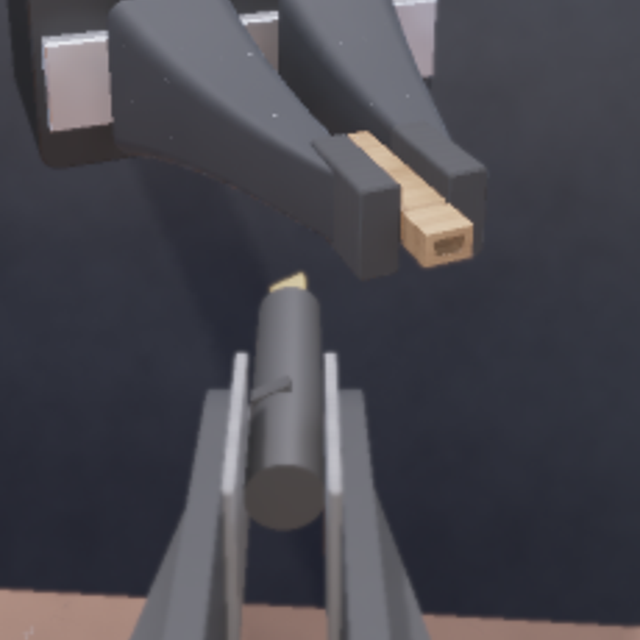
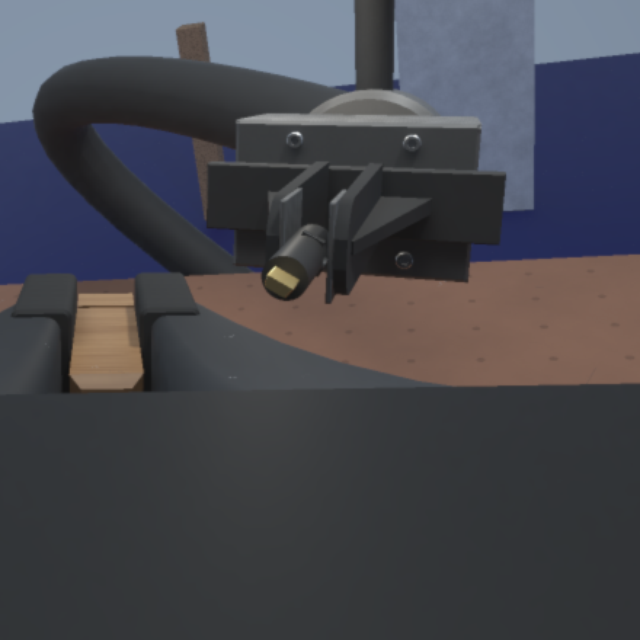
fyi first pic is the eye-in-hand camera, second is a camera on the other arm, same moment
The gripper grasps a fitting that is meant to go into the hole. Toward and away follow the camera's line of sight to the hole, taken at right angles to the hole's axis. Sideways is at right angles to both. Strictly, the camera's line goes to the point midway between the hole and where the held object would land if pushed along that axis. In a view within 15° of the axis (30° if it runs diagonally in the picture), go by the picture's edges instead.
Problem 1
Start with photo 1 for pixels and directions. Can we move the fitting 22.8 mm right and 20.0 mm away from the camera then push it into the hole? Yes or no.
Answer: No. Tilt the fitting's back end 17.2° right and 14.0° away from the camera, pivoting on its tip. Turn it 26.4° clockwise, as seen from its back end. Then make that move, and guide it straight in.
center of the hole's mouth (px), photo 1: (449, 246)
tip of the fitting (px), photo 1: (290, 285)
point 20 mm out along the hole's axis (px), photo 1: (516, 311)
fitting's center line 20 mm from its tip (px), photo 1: (288, 369)
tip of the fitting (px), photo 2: (277, 287)
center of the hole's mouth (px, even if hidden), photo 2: (105, 311)
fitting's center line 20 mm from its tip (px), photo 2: (296, 264)
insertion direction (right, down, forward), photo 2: [0.06, 0.22, -0.97]
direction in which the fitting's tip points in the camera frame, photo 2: [-0.31, 0.22, -0.92]
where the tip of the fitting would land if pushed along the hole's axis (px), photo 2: (283, 293)
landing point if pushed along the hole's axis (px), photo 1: (278, 268)
